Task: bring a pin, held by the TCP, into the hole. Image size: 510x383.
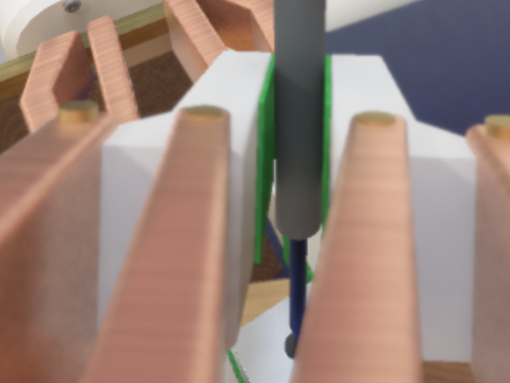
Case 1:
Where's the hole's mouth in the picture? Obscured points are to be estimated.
[297, 345]

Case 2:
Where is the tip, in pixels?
[297, 342]

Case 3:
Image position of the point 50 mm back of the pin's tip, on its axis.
[299, 143]

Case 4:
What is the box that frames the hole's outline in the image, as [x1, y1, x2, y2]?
[284, 331, 310, 360]

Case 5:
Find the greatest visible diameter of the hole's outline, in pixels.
29 px

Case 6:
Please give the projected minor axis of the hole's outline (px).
26 px

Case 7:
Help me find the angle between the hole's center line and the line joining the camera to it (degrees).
16.2°

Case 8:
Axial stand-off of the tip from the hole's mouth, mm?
1 mm

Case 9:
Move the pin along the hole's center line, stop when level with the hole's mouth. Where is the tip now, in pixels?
[297, 344]

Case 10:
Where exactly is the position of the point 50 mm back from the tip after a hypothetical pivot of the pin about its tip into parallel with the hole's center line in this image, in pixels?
[295, 238]

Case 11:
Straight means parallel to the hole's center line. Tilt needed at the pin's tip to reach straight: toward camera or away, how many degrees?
Away, 20.9°

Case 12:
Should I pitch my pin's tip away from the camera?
Yes.

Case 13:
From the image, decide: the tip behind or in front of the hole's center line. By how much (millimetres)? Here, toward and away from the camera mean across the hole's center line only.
0 mm
